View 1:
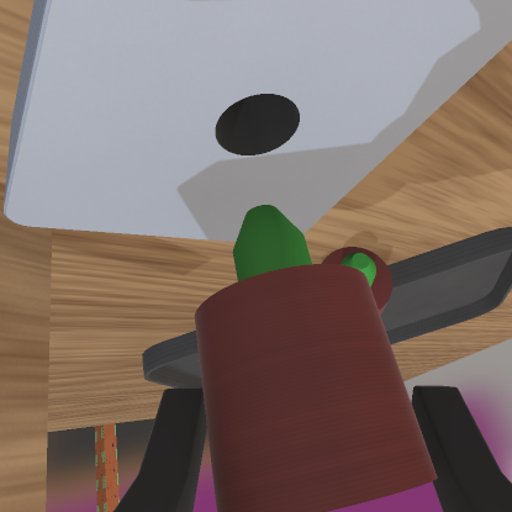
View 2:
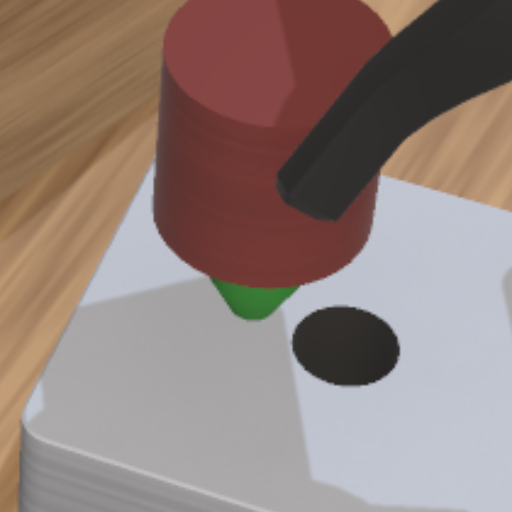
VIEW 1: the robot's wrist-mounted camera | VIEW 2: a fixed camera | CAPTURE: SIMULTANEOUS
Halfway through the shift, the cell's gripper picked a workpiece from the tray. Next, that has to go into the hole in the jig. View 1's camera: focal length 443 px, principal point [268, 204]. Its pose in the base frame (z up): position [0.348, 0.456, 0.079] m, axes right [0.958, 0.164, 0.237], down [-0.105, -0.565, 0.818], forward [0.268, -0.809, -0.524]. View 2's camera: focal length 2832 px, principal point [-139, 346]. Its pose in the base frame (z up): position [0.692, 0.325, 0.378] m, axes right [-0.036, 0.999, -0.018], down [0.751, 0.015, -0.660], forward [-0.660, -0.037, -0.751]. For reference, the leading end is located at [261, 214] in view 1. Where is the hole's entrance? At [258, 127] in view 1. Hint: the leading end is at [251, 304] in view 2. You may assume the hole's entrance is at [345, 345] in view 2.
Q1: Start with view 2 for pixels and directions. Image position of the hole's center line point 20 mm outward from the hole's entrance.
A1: [359, 265]

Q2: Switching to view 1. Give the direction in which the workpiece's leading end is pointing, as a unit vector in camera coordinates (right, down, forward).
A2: [-0.20, -0.83, 0.53]

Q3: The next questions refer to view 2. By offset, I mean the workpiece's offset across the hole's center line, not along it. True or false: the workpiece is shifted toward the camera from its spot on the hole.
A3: True

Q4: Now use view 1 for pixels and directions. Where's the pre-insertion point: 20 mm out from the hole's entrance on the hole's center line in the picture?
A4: [282, 205]

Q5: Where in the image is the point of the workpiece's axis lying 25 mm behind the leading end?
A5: [286, 319]

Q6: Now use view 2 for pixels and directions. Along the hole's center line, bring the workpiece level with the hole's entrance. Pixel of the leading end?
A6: [246, 347]

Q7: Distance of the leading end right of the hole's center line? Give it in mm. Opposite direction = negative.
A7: -16.4

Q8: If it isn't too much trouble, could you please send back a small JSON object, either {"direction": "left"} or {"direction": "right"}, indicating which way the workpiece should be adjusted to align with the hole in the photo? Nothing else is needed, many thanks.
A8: {"direction": "right"}

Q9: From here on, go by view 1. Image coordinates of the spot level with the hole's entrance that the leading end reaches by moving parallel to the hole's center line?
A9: [251, 176]

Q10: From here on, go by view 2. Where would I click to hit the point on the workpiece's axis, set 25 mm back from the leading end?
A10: [263, 195]

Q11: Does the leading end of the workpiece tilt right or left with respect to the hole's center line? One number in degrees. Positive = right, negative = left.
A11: 0.8

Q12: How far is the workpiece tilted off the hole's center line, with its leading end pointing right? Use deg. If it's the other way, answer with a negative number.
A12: 0.8
